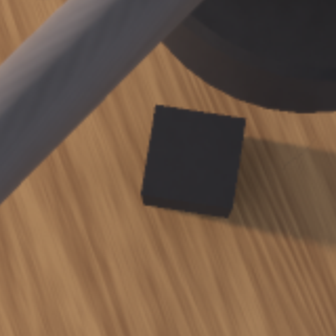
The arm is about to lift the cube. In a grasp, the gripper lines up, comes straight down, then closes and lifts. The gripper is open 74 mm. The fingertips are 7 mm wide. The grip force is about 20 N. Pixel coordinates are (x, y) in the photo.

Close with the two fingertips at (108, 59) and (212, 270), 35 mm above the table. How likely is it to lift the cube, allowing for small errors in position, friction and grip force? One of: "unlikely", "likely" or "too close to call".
unlikely
